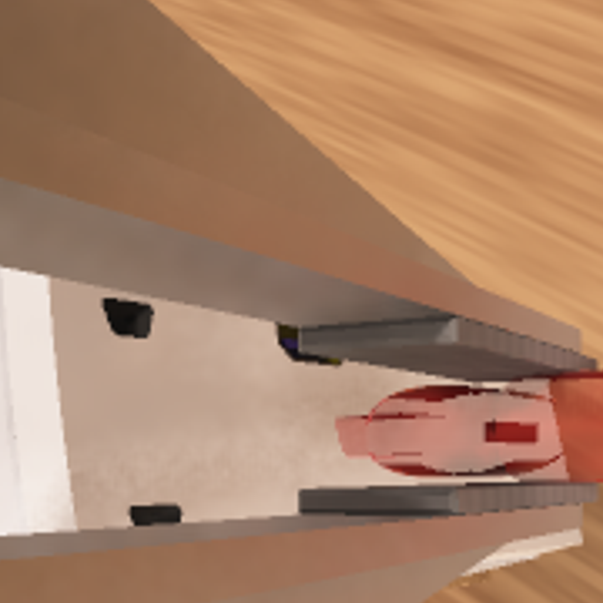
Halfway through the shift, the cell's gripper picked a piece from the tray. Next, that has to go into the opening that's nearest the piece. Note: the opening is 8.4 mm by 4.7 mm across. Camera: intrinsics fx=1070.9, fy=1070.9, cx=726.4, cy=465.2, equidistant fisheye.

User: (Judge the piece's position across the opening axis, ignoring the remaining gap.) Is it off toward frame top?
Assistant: Yes
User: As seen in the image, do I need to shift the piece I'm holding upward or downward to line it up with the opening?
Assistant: downward
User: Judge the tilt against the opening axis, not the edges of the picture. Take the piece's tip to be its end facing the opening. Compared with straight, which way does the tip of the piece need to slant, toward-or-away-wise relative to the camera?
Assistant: Toward the camera
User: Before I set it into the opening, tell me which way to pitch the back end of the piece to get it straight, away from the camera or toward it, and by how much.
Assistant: Away from the camera by 7°
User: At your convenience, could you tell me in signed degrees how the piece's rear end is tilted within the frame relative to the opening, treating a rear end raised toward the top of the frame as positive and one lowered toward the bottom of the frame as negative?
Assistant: -12°
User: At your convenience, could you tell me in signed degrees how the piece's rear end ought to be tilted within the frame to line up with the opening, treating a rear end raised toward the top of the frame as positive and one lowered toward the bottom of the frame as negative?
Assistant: +12°
